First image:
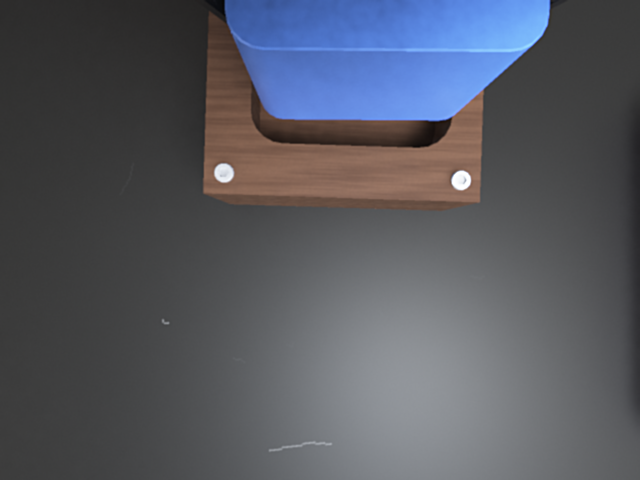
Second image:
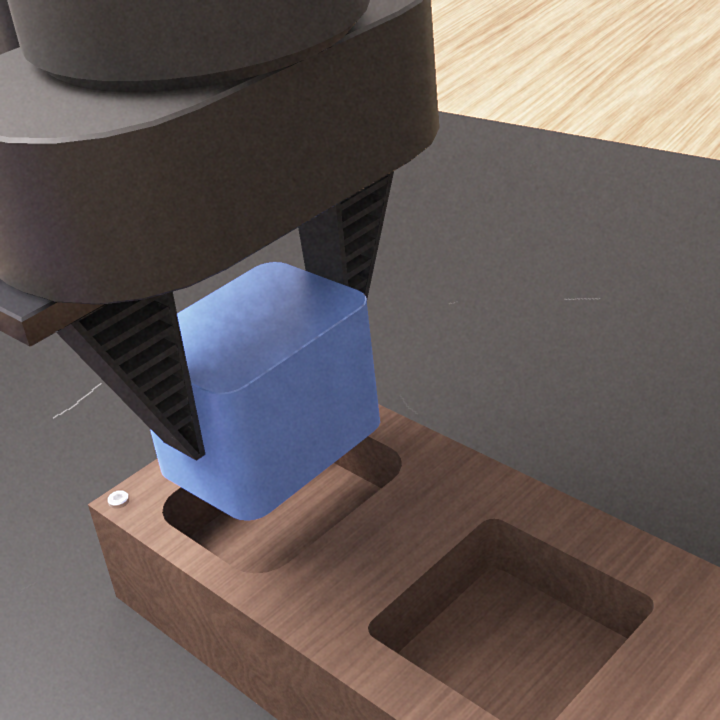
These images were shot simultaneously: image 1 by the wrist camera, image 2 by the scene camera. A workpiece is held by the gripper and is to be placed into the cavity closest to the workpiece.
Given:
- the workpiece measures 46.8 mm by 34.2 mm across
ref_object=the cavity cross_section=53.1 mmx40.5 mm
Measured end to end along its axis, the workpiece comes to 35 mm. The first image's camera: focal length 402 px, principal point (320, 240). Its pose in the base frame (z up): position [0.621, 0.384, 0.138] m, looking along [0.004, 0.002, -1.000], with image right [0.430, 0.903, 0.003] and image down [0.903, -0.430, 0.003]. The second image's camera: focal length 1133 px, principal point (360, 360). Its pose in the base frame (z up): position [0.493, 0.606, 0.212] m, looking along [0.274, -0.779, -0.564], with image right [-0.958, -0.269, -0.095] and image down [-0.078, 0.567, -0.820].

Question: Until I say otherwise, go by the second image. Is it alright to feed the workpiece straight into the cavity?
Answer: Yes. It's lined up and straight, so guide it straight in.
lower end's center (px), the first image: (362, 45)
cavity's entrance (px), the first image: (353, 68)
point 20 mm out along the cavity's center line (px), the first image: (361, 28)
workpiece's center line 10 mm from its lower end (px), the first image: (367, 22)
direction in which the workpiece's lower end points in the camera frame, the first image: [0.00, -0.01, 1.00]
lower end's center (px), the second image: (272, 444)
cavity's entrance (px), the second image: (283, 485)
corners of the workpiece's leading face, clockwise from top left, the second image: (151, 470), (289, 374), (390, 419), (251, 528)
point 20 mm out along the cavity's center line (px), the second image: (272, 420)
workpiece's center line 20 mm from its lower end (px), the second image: (259, 376)
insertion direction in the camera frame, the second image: [0.09, 0.82, 0.56]
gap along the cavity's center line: 0.013 m
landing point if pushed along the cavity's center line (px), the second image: (279, 486)
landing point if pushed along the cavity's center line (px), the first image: (356, 69)
